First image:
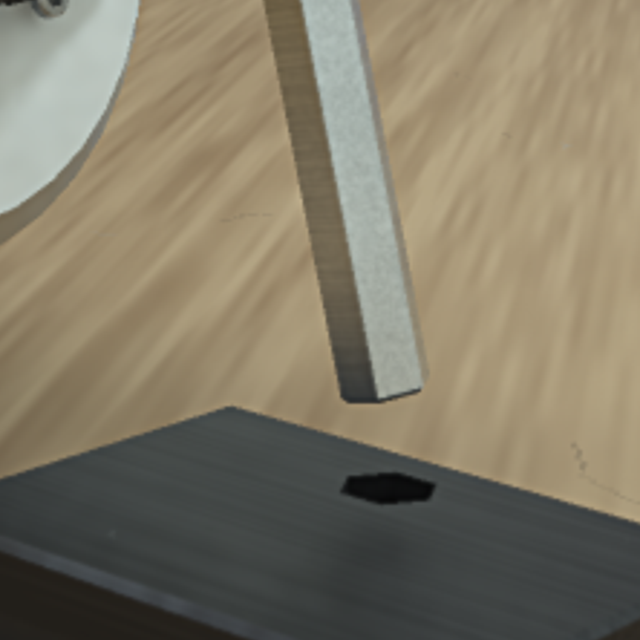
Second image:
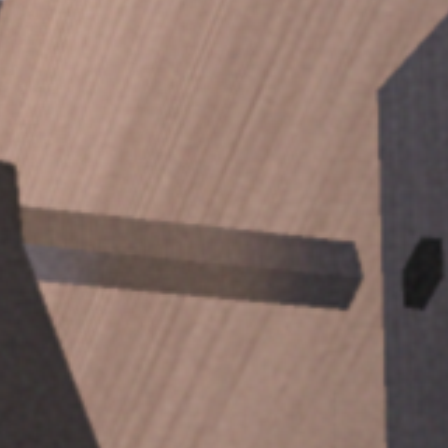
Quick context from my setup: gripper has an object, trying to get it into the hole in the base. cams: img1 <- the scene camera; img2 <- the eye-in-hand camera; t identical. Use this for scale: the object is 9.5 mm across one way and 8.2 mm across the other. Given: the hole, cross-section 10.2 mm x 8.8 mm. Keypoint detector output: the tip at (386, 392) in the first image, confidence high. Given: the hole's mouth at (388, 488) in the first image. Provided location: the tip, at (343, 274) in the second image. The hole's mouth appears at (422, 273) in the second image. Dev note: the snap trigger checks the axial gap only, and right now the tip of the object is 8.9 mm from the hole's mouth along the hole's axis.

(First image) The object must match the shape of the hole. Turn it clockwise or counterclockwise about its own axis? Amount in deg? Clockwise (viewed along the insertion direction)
0.0 degrees
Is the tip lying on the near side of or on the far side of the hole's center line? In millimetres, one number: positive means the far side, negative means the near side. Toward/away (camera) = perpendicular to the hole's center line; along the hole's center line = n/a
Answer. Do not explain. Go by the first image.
2.6
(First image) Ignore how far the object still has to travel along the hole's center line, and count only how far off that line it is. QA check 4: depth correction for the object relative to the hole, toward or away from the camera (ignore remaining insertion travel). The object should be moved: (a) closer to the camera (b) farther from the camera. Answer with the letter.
a
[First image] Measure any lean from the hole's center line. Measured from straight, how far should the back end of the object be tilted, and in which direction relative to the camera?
4.4°, toward the camera
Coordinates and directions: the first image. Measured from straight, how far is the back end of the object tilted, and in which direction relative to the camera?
4.4°, away from the camera
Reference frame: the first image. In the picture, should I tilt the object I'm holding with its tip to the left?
Yes
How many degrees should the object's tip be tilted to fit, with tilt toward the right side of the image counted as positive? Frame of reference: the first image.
-13.0°
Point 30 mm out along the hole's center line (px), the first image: (401, 188)
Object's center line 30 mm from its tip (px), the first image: (329, 92)
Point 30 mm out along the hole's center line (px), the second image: (180, 207)
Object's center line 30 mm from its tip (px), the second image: (109, 251)
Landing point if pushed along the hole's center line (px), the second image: (414, 294)
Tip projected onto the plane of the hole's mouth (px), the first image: (383, 479)
